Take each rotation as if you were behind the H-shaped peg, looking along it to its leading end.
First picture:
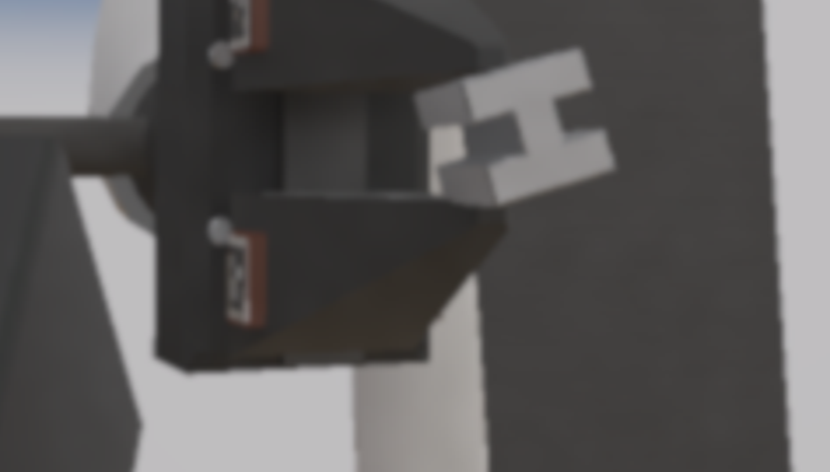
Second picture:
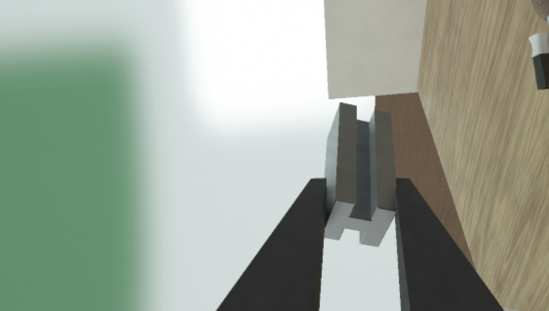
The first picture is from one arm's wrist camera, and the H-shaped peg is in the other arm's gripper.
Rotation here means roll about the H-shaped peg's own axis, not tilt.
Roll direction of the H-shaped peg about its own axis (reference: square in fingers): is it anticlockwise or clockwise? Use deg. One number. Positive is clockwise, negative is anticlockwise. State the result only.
16

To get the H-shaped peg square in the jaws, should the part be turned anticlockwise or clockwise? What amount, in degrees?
anticlockwise, 16°
